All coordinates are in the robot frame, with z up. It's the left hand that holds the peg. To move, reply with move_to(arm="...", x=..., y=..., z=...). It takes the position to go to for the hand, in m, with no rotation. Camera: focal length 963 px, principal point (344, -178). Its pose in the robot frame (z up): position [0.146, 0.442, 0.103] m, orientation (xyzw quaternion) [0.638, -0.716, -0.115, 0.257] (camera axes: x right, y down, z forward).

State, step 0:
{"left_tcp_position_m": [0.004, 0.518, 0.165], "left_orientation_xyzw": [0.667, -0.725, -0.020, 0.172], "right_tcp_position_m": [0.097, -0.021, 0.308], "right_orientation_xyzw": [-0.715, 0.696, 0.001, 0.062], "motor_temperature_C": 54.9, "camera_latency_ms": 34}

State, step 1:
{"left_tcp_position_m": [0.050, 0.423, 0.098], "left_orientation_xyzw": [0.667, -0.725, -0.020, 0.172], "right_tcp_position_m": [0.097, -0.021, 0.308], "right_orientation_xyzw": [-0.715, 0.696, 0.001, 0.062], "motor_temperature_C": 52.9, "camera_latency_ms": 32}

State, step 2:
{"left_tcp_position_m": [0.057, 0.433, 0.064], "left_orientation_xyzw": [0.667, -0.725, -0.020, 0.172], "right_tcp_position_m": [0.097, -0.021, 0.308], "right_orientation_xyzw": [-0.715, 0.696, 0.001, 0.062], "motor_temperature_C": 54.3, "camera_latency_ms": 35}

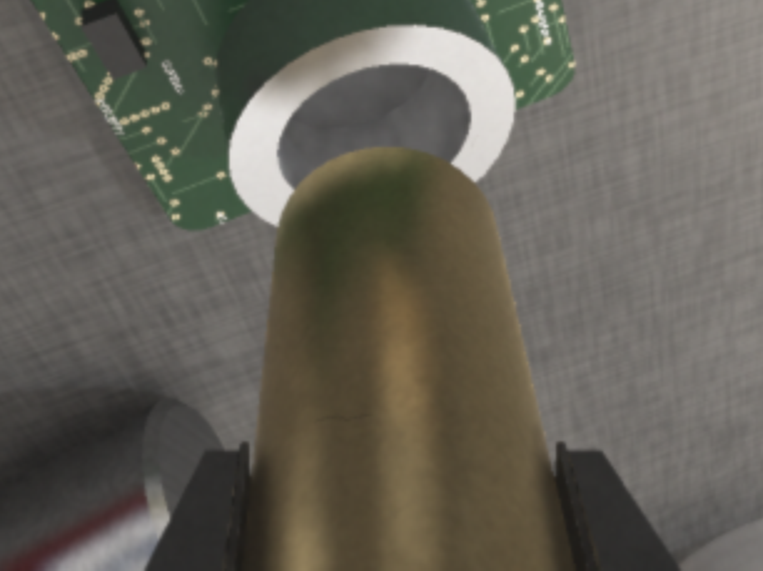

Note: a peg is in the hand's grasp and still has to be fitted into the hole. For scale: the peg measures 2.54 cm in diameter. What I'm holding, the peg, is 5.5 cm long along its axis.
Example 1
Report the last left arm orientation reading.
[0.667, -0.725, -0.020, 0.172]

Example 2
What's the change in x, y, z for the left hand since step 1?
[0.007, 0.010, -0.034]
